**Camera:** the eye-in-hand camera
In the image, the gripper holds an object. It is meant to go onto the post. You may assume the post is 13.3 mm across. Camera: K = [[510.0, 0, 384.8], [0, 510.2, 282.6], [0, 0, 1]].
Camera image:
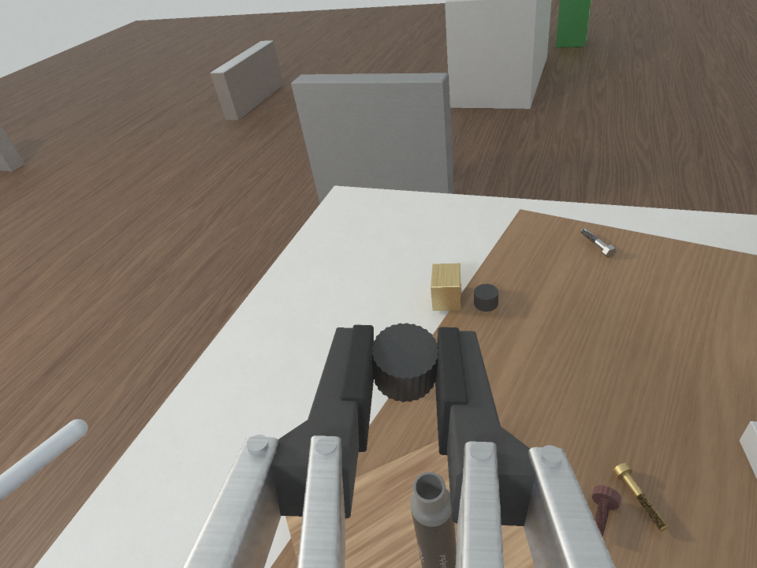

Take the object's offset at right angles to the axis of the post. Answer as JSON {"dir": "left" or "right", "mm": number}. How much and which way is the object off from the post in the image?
{"dir": "left", "mm": 3}
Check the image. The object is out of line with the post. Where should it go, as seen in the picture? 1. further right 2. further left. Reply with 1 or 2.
1
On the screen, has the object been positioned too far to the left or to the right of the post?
It has been positioned too far to the left.
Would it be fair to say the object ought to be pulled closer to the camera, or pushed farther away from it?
pushed
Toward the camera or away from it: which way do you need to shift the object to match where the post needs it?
Away
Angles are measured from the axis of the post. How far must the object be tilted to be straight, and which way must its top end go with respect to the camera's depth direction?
8 degrees, top end away from the camera
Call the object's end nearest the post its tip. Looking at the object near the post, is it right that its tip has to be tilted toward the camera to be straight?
Yes
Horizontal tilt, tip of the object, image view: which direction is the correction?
Right
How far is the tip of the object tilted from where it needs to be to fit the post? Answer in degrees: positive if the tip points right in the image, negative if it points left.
-6°
